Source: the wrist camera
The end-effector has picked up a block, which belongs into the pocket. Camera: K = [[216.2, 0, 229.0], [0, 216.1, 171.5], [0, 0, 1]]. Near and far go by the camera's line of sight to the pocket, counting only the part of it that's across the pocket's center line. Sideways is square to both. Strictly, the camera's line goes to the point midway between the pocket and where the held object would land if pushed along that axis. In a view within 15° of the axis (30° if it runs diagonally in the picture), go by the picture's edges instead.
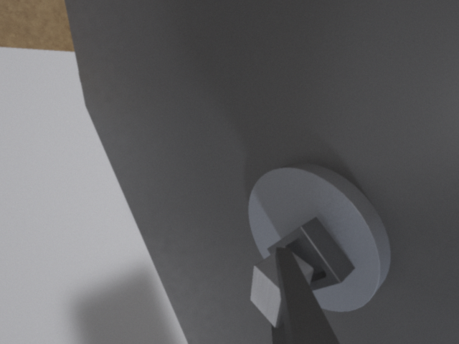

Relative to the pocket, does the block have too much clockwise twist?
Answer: No.
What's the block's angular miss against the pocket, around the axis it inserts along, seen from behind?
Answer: 32 degrees counterclockwise
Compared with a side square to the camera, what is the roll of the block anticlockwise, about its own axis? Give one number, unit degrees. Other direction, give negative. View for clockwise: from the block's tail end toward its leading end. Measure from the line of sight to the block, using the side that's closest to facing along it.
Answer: 23
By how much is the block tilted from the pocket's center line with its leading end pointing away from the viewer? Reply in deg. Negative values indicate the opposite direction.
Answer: -1
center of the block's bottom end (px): [294, 272]
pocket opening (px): [297, 263]
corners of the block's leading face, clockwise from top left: [285, 246], [313, 267], [304, 298], [279, 276]
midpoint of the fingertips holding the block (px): [278, 271]
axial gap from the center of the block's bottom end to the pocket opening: 0.0037 m
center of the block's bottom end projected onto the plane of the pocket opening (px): [299, 268]
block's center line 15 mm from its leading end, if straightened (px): [273, 289]
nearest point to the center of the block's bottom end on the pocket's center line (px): [293, 267]
